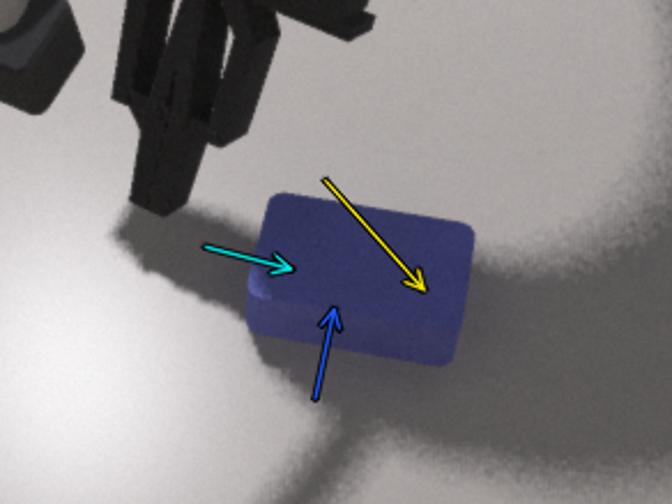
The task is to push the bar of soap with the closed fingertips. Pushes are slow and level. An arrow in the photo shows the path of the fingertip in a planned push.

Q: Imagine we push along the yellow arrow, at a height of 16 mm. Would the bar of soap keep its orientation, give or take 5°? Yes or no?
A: No
